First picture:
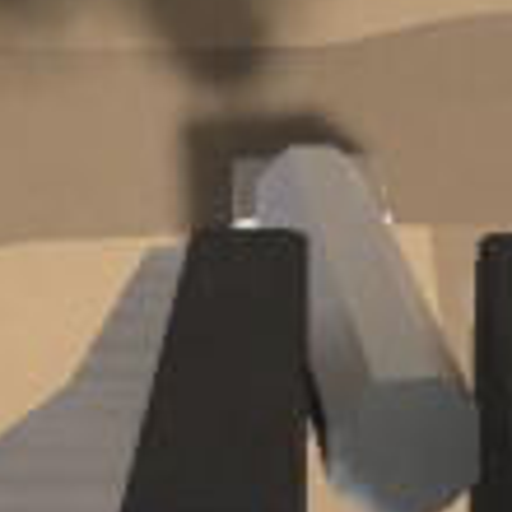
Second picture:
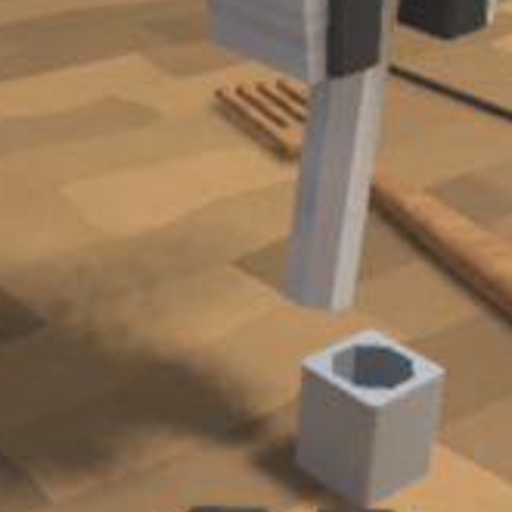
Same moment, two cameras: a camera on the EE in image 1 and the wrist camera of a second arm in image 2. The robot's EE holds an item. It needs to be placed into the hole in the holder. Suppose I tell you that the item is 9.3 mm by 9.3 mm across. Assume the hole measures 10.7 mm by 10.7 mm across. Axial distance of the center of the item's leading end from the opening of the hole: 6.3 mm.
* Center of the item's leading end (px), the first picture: (310, 199)
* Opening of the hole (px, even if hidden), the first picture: (314, 289)
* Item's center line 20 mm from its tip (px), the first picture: (346, 293)
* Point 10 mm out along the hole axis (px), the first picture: (320, 337)
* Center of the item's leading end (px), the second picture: (317, 293)
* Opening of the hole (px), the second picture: (373, 366)
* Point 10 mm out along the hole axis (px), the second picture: (380, 300)
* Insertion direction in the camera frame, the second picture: [-0.04, 0.86, 0.51]
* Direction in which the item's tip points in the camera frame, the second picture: [-0.10, 0.88, 0.46]
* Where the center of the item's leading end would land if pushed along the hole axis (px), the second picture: (314, 333)
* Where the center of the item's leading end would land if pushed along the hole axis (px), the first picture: (307, 174)
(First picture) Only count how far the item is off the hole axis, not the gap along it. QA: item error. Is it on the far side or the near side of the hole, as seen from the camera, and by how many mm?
Near side, 11 mm
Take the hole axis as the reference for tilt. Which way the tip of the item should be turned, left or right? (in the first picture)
It should be turned to the right.
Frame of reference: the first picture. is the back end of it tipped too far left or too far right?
right
